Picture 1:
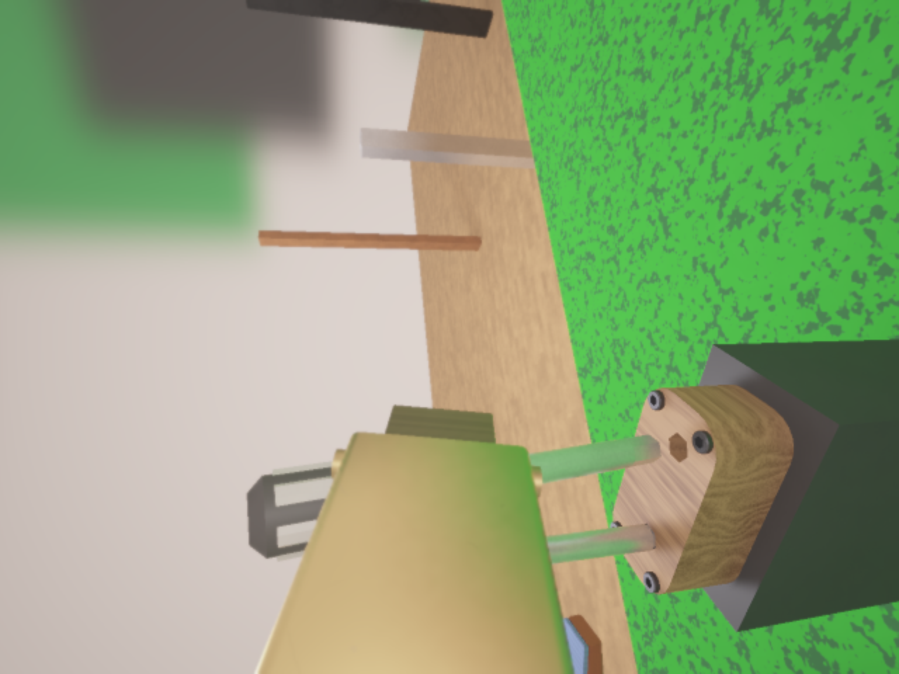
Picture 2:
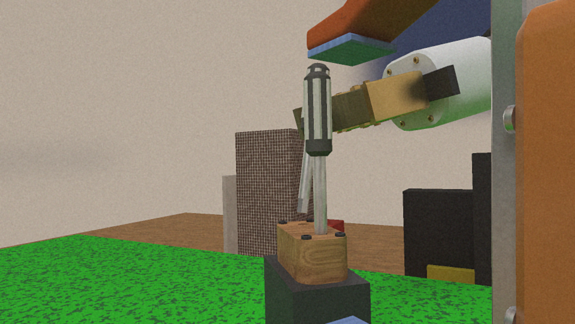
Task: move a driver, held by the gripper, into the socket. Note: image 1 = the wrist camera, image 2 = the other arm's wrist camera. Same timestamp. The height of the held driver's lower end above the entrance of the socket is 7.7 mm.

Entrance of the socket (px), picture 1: (678, 447)
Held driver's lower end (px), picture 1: (652, 448)
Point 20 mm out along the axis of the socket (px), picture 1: (614, 452)
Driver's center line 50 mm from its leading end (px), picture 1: (495, 475)
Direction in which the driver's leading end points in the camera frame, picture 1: [0.92, -0.04, 0.39]
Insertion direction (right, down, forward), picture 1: [0.97, -0.02, 0.23]
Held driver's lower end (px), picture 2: (302, 213)
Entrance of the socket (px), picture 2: (303, 224)
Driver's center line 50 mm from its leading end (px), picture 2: (310, 141)
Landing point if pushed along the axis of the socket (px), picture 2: (302, 224)
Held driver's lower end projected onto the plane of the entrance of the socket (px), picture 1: (675, 446)
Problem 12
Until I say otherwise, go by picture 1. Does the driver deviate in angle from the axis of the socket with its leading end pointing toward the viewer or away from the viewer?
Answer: Away
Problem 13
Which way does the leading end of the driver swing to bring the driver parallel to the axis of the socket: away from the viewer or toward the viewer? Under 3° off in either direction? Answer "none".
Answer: Toward
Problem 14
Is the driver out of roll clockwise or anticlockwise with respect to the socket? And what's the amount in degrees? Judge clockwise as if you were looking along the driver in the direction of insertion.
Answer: Anticlockwise, 2.5°
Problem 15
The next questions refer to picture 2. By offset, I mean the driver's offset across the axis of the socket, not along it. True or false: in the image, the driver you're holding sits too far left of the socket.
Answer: True
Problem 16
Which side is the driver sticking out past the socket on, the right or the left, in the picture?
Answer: left
